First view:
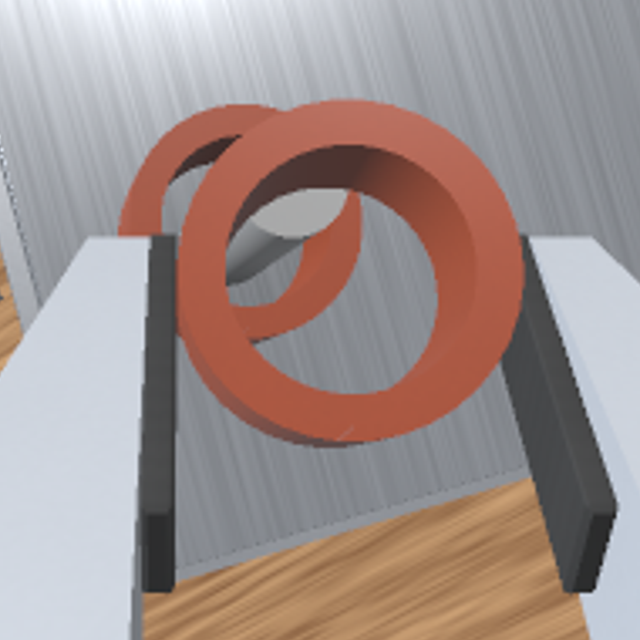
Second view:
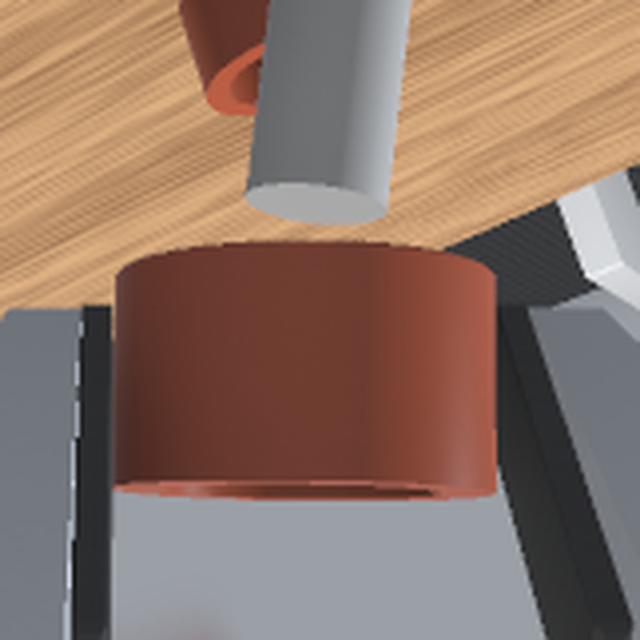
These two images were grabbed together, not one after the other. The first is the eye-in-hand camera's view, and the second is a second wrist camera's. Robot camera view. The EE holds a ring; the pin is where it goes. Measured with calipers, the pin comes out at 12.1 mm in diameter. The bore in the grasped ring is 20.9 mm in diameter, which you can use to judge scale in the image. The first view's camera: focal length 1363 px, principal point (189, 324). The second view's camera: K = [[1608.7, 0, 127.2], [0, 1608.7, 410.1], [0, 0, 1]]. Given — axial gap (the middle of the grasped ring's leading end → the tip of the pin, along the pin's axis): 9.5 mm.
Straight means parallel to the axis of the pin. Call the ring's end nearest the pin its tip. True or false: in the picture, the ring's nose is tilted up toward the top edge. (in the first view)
False

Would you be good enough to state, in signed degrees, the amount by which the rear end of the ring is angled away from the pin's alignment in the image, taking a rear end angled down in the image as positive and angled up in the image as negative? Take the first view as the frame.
-2°

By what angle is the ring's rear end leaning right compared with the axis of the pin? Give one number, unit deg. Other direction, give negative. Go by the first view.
-7

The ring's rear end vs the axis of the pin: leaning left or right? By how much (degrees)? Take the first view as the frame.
7° left

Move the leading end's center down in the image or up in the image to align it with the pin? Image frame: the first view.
up

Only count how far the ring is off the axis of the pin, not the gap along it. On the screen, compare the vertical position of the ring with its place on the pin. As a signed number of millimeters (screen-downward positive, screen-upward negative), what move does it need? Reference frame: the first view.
-13 mm

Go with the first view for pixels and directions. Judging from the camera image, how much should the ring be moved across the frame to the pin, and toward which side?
1 mm toward the left
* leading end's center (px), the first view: (327, 296)
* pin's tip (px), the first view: (291, 179)
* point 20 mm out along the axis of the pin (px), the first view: (338, 134)
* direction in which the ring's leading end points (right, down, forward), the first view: [-0.02, 0.12, 0.99]
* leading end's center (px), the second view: (302, 278)
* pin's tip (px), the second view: (315, 204)
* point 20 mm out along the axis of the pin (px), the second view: (287, 436)
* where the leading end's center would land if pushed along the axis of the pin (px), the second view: (317, 158)
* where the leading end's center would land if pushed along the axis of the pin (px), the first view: (305, 306)
